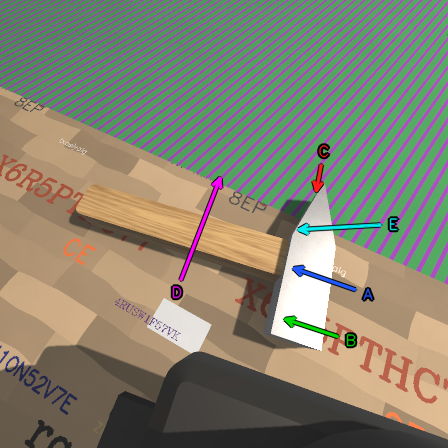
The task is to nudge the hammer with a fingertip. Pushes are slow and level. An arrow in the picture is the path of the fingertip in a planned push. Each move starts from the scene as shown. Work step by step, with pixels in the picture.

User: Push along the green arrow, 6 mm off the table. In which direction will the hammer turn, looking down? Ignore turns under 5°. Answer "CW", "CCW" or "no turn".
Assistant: Center of mass: (291, 268)
Path: (337, 336) to (285, 319)
Looking along the push, its line passes 34 mm left of the center of mass.
Pushing on the left turns it clockwise.
Answer: CW

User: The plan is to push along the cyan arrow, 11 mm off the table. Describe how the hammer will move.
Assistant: Center of mass: (291, 268)
Path: (379, 225) to (299, 229)
Looking along the push, its line passes 31 mm right of the center of mass.
Pushing on the right turns it counterclockwise.
Answer: It slides, and turns counterclockwise by about 25° (seen from above).
